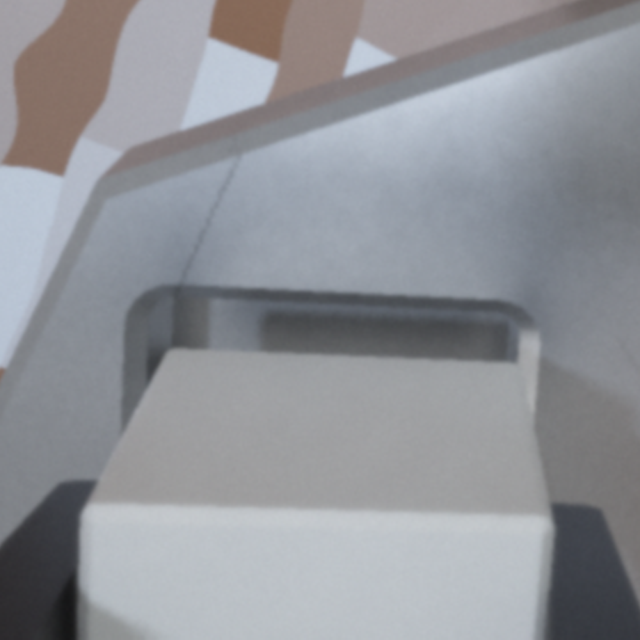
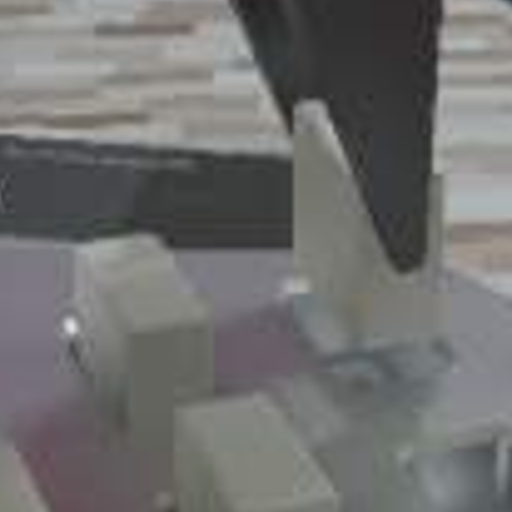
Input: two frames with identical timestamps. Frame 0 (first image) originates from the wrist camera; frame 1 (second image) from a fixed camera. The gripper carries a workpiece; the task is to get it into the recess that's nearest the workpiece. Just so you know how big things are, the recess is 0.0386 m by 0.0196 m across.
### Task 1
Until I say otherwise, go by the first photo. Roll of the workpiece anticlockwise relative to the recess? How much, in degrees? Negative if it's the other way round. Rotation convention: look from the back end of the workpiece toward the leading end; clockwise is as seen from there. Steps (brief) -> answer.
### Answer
Across its leading end, its midline runs from (173, 423) to (507, 435)
Matched to the recess, that would run from (173, 423) to (507, 435)
So it's rolled about 0°
Final answer: 0

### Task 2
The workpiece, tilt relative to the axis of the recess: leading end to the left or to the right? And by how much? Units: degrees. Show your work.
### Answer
Leading end at (342, 429)
30 mm back along its center line: (320, 584)
If it were straight, that would be at (319, 586)
The difference has a component of 0.9 px to the right
At about 12.78 px/mm, that's 0.9 / 12.78 = 0.1 mm
Its back end leans asin(0.1 / 30) = 0° that way
Final answer: 0°

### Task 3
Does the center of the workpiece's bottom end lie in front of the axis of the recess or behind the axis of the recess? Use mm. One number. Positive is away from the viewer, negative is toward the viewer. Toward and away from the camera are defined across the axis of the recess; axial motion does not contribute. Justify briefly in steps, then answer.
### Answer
The first photo: leading end at (342, 429), recess at (331, 400)
The second photo: leading end at (364, 303), recess at (365, 325)
Let g be the gap along the axis, d the offset away from the first photo's camera, and s the offset to the right in the first photo
s ≈ 1.6 mm
In the first photo it looks 2.6 mm out along the axis: 0.39 g + 0.92 d - 0.01 s = 2.6
In the second photo it looks 4.0 mm out along the axis: 0.87 g - 0.14 d - 0.47 s = 4.0
Solving: g = 5.5 mm, d = 0.5 mm
Final answer: +0.5

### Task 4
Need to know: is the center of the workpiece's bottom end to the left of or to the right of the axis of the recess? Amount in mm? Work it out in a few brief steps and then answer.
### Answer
Leading end at (342, 429), recess at (331, 400)
Gap along the axis ≈ 5.5 mm
Pushed straight in, it lands at (346, 407)
Its miss has a component of 15.1 px to the right
Scale that way ≈ 9.65 px/mm
Offset = 15.1 / 9.65 = 1.6 mm
Final answer: Right, 1.6 mm

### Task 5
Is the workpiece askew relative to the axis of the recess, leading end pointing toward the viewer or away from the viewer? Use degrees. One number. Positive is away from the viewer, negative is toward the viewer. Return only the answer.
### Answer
0
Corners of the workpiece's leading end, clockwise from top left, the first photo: (176, 354), (512, 368), (502, 500), (170, 490)
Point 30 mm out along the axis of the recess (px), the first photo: (307, 542)
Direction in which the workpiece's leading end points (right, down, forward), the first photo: [-0.11, -0.16, 0.98]
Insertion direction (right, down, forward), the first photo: [-0.11, -0.17, 0.98]
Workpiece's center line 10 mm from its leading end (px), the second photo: (365, 255)
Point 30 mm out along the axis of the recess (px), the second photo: (366, 180)
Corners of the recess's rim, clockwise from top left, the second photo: (280, 288), (375, 271), (454, 364), (353, 383)
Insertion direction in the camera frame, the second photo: [0.04, 0.88, 0.47]
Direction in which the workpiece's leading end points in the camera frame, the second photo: [0.03, 0.88, 0.47]
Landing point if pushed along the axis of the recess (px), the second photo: (364, 329)
